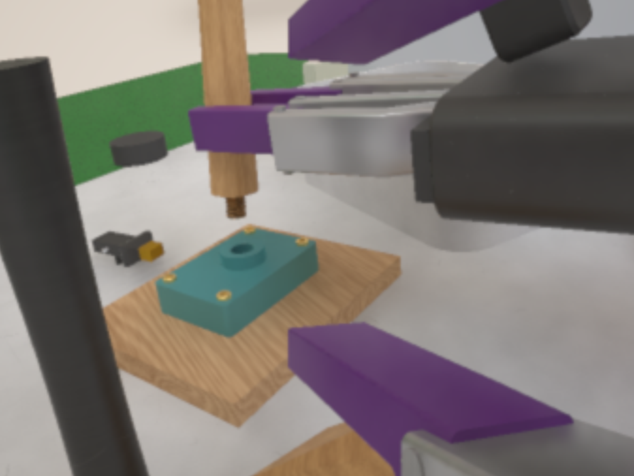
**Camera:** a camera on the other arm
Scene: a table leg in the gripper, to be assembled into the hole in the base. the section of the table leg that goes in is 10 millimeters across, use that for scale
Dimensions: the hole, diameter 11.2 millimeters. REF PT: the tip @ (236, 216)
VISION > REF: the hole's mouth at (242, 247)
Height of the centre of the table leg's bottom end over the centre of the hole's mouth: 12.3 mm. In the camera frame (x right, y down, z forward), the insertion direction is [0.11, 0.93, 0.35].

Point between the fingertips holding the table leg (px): (219, 119)
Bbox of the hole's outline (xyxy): [230, 242, 253, 253]
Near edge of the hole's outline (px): (242, 252)
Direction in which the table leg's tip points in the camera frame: [0.05, 0.97, 0.25]
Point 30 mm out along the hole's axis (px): (232, 187)
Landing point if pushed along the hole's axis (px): (240, 239)
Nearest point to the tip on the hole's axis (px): (238, 223)

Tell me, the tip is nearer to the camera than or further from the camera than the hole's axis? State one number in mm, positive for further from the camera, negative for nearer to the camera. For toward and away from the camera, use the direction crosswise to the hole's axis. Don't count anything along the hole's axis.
8.9

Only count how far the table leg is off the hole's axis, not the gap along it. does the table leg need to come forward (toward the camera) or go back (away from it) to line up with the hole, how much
forward, 8.9 mm

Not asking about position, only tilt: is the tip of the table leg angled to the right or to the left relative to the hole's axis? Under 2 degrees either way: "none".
Left

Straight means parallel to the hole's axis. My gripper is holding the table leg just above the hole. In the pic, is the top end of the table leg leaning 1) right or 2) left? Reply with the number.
1

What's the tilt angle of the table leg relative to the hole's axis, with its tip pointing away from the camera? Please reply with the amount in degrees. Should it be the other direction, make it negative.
-6

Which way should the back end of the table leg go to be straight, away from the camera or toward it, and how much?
Toward the camera, 6 degrees.
